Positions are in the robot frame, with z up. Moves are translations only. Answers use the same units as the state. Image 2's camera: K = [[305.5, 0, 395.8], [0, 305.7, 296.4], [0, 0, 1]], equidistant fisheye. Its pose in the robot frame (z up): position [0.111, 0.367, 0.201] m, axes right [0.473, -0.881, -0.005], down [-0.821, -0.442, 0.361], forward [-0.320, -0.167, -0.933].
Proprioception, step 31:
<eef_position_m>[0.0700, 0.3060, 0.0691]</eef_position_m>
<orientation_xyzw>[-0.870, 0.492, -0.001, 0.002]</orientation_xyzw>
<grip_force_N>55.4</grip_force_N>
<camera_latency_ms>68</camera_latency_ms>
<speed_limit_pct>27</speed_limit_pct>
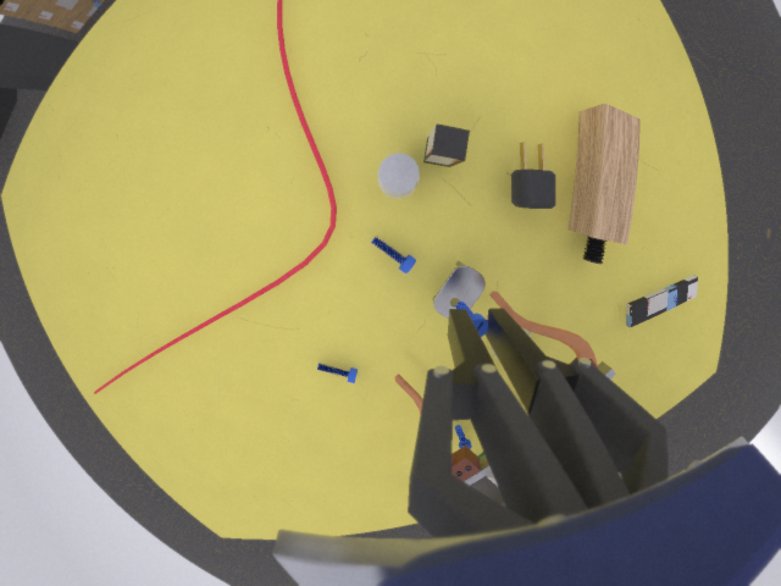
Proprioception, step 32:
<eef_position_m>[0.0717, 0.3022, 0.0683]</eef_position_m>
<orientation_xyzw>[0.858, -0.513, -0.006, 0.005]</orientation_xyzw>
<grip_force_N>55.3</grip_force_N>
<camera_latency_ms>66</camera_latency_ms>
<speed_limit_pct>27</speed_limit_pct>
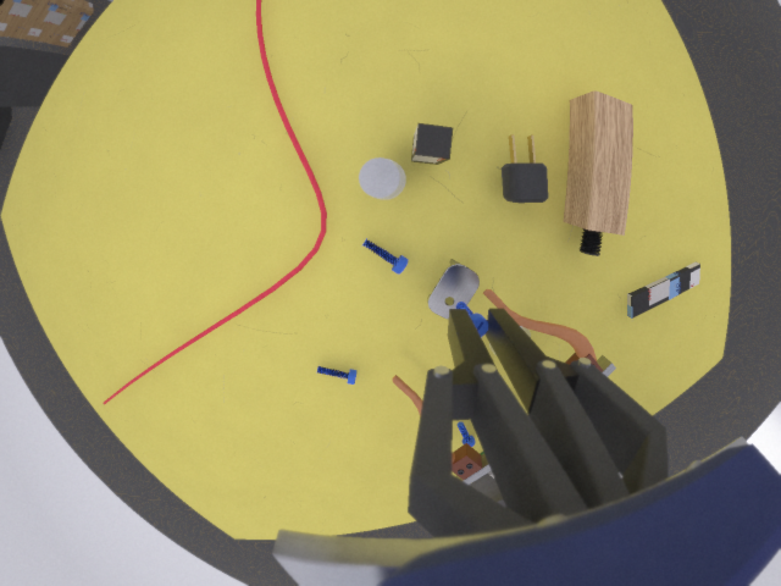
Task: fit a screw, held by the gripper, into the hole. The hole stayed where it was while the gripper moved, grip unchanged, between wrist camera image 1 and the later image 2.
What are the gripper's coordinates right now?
[0.0717, 0.3022, 0.0683]
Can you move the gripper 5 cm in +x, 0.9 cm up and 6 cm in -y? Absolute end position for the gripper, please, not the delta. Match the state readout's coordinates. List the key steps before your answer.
Now at [0.0717, 0.3022, 0.0683]
Move by [0.0500, -0.0600, 0.0090]
x: 0.0717 + 0.0500 = 0.1217
y: 0.3022 - 0.0600 = 0.2422
z: 0.0683 + 0.0090 = 0.0773
Final answer: [0.1217, 0.2422, 0.0773]
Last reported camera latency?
66 ms
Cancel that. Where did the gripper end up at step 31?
[0.0700, 0.3060, 0.0691]
